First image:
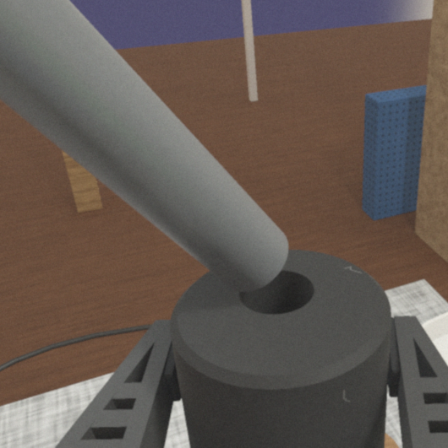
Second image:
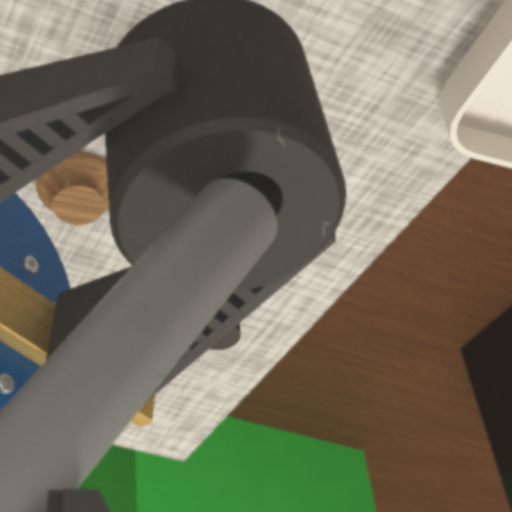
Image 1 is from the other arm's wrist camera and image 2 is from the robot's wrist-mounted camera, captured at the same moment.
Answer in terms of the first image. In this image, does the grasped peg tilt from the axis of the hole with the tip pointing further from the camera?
Yes

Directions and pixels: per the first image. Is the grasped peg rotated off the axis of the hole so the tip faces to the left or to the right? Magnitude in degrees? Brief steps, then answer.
Tip at (255, 257)
50 mm back along its center line: (75, 88)
If it were straight, that would be at (234, 3)
The difference has a component of 152.8 px to the left
At about 6.69 px/mm, that's 152.8 / 6.69 = 22.8 mm
Its back end leans asin(22.8 / 50) = 27° that way, so its tip points to the right
Final answer: Right, 27 deg

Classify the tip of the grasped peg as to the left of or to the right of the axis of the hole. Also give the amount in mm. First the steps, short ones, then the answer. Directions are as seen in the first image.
Tip at (255, 257), hole at (276, 291)
Gap along the axis ≈ 7.5 mm
Pushed straight in, it lands at (257, 287)
Its miss has a component of 19.2 px to the left
Scale that way ≈ 4.76 px/mm
Offset = 19.2 / 4.76 = 4.0 mm
Final answer: Left, 4.0 mm

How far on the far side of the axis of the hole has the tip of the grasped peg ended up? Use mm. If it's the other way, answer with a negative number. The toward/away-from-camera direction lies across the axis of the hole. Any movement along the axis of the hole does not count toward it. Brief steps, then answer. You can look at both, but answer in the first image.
The first image: tip at (255, 257), hole at (276, 291)
The second image: tip at (237, 215), hole at (240, 204)
Let g be the gap along the axis, d the offset away from the first image's camera, and s the offset to the right in the first image
s ≈ -4.0 mm
In the first image it looks 7.1 mm out along the axis: 0.82 g + 0.58 d + 0.01 s = 7.1
In the second image it looks 1.9 mm out along the axis: 0.68 g - 0.44 d + 0.59 s = 1.9
Solving: g = 7.4 mm, d = 1.8 mm
Final answer: +1.8
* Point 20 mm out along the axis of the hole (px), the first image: (271, 206)
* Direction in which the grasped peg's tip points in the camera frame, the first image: [0.40, 0.55, 0.73]
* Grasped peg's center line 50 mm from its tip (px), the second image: (81, 398)
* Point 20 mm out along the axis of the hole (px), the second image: (255, 280)
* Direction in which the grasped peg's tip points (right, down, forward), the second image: [0.57, -0.60, 0.56]
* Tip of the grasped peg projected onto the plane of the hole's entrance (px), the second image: (231, 188)

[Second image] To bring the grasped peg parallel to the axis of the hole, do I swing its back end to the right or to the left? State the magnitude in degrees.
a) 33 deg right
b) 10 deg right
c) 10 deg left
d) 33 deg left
a

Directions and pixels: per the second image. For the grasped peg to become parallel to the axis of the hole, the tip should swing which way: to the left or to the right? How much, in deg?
Left, 33 deg
